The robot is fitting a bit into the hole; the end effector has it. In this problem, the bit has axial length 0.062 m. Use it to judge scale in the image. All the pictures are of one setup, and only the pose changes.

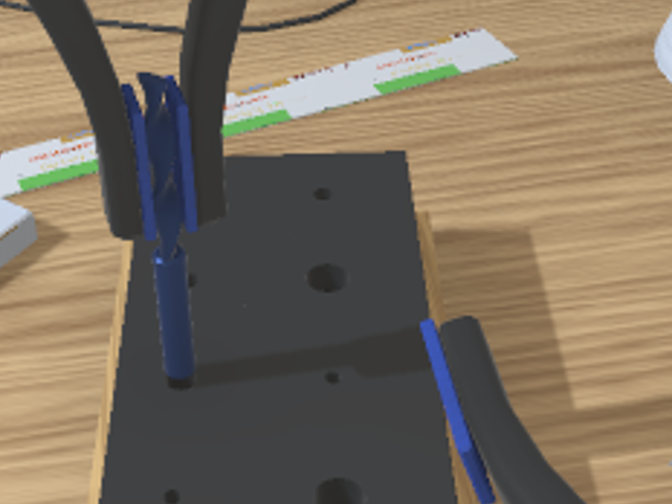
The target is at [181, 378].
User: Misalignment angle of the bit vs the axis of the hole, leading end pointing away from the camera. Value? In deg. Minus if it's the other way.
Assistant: 0

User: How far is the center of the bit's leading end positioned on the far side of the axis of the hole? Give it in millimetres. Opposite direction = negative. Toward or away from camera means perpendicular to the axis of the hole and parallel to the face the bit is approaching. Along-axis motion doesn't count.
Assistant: 0.0

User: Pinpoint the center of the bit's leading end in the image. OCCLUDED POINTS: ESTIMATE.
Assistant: [180, 369]

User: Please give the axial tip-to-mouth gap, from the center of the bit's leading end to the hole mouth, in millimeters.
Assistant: 2.2 mm

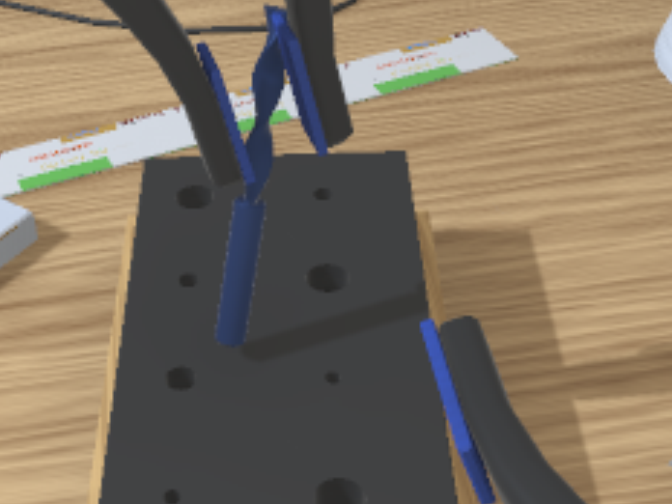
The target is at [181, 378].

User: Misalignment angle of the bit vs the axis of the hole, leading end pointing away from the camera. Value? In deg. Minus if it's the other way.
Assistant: -16

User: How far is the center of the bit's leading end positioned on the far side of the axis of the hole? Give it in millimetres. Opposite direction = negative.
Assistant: 4.9

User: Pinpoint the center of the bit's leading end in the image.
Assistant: [229, 340]

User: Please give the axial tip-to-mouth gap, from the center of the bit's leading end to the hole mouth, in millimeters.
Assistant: 3.8 mm

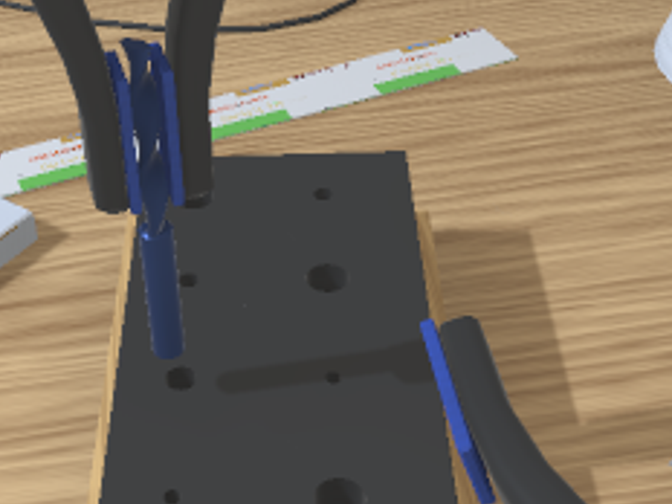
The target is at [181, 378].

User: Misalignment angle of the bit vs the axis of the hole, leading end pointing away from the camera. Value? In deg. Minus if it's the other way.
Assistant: 0

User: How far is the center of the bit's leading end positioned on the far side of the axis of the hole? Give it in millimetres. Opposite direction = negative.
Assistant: -2.9

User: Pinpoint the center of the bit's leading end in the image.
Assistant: [169, 350]

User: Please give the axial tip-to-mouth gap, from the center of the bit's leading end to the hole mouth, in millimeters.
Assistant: 10.1 mm

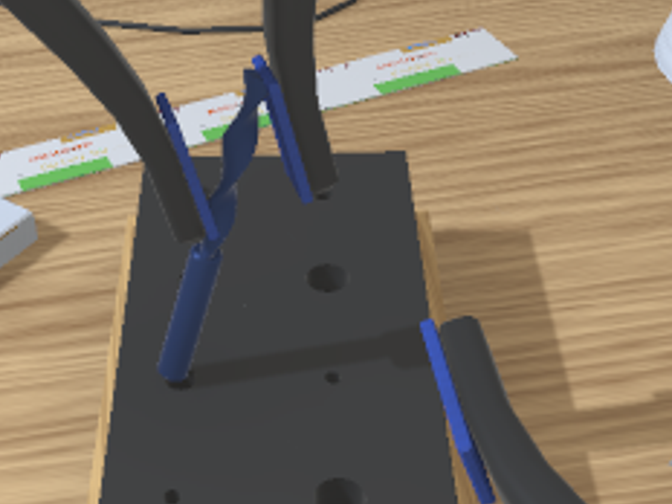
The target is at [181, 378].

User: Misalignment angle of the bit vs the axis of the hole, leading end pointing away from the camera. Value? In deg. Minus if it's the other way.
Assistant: -3

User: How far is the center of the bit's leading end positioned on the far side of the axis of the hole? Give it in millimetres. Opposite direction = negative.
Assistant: -0.3

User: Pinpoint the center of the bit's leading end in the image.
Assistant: [172, 372]

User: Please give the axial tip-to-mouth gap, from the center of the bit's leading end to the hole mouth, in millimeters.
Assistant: 1.9 mm

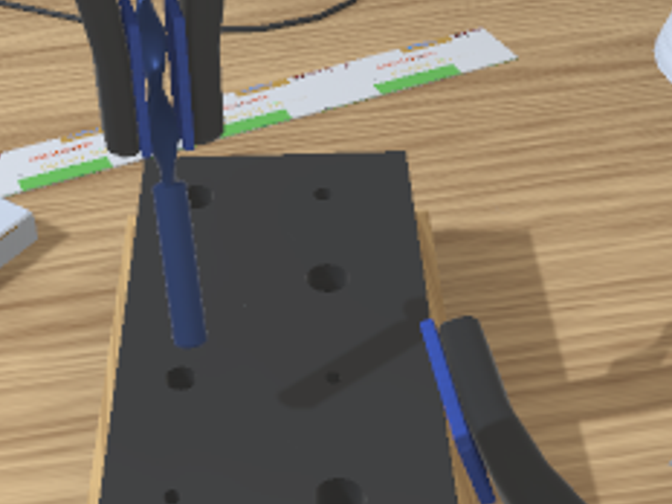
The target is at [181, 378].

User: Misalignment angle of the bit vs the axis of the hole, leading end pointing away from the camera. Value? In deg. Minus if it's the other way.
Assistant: -29

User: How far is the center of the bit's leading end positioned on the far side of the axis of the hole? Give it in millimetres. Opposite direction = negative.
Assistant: -9.2

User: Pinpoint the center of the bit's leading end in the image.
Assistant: [191, 344]

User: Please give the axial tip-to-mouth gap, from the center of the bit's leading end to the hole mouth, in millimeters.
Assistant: 17.0 mm

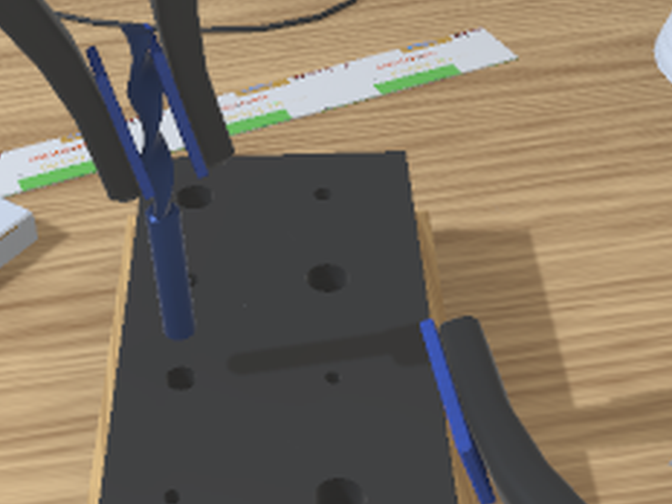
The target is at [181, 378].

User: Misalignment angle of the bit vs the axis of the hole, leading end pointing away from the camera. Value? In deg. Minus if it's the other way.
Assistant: 0

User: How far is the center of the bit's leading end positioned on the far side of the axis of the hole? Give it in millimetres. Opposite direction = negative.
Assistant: 1.5

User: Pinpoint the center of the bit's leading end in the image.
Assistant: [180, 331]

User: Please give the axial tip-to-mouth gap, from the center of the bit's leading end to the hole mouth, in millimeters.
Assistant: 10.3 mm

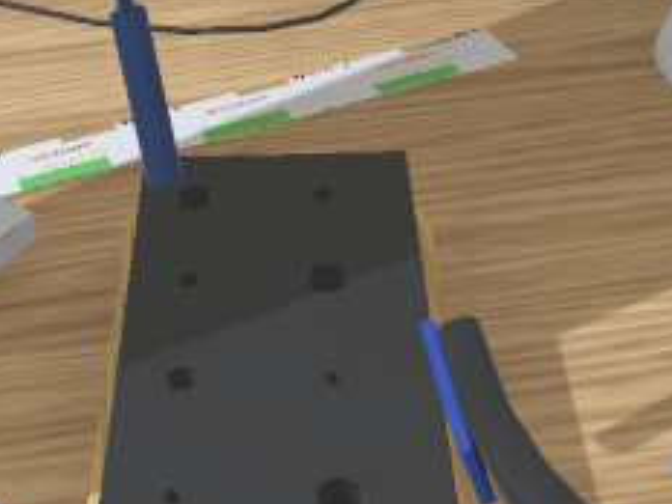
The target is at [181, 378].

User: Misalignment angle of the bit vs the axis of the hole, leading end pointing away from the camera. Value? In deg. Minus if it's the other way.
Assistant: -20

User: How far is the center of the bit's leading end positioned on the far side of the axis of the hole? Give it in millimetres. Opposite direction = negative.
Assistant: -4.2

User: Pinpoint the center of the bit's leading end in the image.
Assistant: [165, 182]

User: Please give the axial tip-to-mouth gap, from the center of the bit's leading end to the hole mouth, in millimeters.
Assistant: 47.8 mm

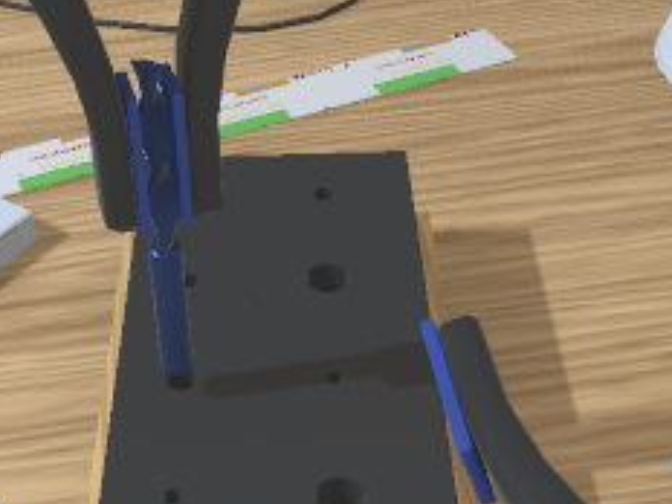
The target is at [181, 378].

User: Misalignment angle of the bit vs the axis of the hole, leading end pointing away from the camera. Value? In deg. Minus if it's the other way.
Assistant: 0

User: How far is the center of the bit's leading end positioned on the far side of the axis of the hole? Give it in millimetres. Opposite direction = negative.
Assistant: -3.4

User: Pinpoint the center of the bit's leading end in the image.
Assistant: [177, 365]

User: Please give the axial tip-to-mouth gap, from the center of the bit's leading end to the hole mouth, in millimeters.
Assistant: 6.6 mm
